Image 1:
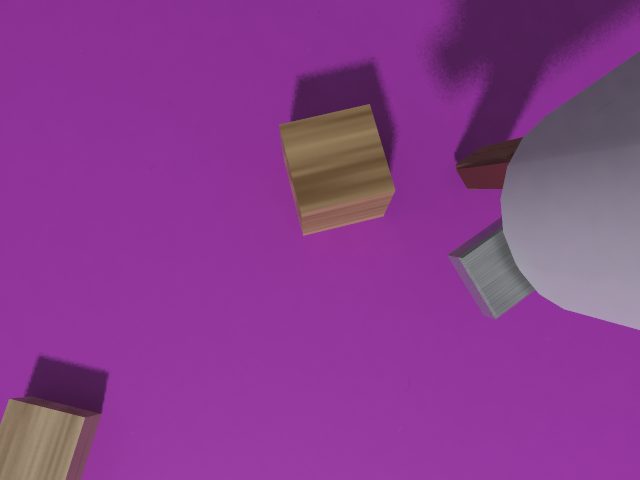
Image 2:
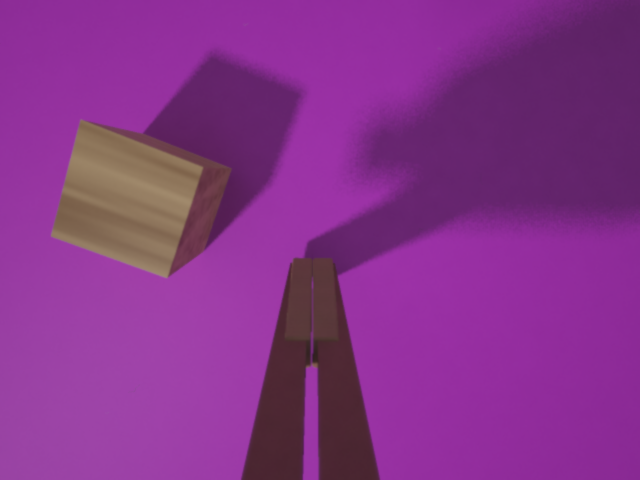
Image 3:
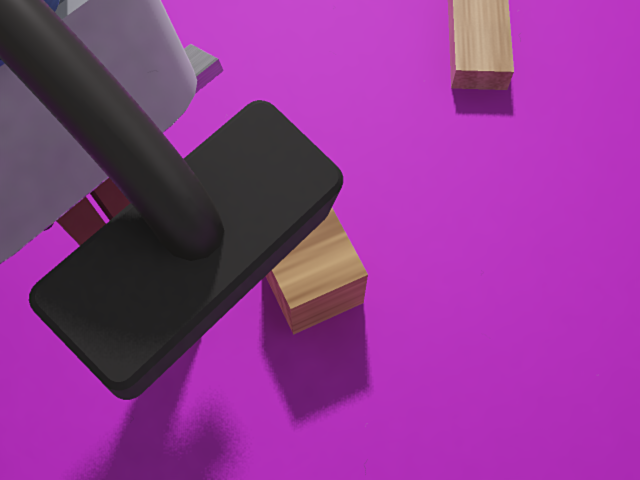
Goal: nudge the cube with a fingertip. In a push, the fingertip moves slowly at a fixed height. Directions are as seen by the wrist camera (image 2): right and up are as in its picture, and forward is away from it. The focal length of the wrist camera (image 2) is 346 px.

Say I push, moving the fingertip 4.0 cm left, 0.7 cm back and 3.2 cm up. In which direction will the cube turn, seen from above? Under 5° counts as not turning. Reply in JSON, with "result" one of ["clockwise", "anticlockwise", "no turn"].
{"result": "anticlockwise"}

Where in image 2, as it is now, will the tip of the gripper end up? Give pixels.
(193, 176)

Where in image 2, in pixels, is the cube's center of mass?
(153, 197)

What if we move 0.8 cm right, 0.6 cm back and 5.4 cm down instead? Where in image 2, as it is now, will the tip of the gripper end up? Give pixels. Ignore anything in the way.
(336, 431)

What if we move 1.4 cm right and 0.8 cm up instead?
(351, 246)
